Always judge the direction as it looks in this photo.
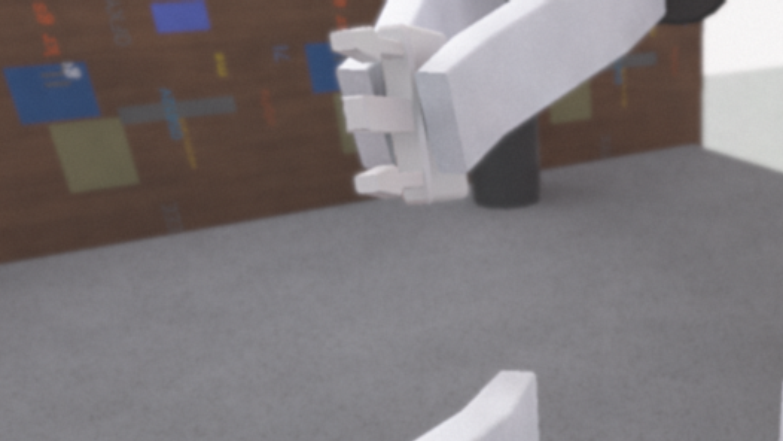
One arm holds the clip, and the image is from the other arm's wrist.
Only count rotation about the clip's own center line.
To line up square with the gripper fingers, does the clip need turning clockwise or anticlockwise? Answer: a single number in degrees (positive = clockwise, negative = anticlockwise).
7
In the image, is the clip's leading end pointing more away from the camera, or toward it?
toward
